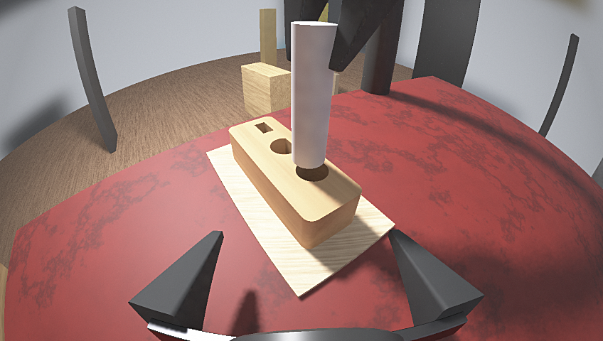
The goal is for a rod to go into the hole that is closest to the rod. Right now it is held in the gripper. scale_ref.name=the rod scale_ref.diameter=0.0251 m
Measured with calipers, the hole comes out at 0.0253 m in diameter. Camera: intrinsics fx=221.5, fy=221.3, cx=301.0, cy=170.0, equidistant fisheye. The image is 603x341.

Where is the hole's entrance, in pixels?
(312, 170)
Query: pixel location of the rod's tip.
(308, 157)
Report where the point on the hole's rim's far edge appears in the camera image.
(312, 160)
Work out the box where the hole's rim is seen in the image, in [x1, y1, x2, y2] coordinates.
[295, 160, 328, 181]
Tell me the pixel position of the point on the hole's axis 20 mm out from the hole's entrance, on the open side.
(313, 148)
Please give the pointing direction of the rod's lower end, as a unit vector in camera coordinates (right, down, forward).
[-0.02, 0.73, 0.69]
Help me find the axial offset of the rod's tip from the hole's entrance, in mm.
7.7
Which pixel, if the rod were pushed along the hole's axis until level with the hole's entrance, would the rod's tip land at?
(307, 165)
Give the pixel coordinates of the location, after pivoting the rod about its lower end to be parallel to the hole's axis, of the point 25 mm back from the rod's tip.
(310, 128)
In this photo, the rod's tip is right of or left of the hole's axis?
left
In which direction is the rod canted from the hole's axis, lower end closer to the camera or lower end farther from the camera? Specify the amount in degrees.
3° farther
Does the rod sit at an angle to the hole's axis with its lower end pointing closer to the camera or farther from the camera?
farther
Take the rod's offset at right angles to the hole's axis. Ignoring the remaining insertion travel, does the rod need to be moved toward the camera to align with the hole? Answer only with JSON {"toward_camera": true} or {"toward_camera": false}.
{"toward_camera": true}
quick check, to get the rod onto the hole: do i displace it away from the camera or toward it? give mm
toward the camera, 5.5 mm
